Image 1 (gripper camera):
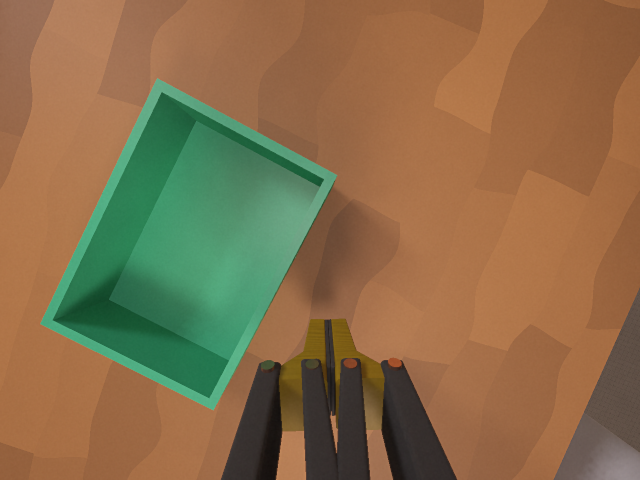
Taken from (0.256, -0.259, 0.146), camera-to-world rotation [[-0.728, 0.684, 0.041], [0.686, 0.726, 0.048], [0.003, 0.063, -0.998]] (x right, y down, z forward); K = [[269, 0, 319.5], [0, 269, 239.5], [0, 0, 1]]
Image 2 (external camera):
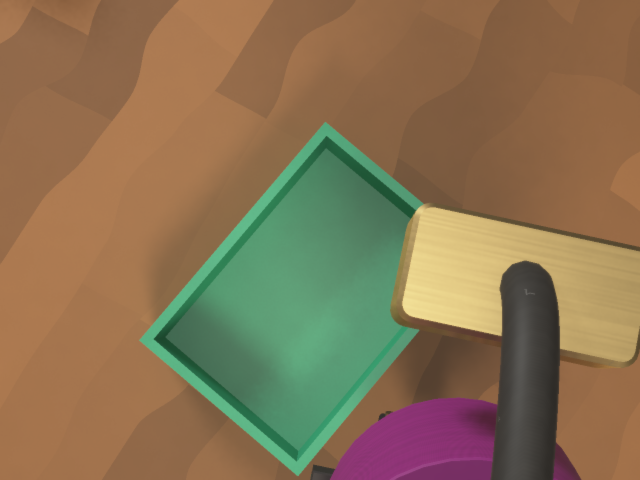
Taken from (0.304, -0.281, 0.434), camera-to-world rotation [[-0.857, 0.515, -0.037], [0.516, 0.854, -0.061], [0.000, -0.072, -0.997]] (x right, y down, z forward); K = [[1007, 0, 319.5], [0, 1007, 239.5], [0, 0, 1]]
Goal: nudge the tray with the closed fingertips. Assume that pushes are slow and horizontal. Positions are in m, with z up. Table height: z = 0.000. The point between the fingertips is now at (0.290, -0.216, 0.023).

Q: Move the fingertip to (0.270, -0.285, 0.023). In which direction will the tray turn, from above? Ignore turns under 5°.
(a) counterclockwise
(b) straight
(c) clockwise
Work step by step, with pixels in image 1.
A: The push goes from (328, 339) to (255, 201).
In image 1, it goes mostly up.
The center of mass is at (207, 246). Projected to the push's height, it's at (197, 248).
The push's line passes right of the center of mass.
Pushing up, right of the center of mass, turns it counterclockwise.
Answer: a

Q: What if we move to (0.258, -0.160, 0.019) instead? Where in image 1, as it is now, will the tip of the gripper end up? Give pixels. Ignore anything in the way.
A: (452, 373)

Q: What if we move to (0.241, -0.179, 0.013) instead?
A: (448, 317)

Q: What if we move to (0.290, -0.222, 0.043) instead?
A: (319, 351)
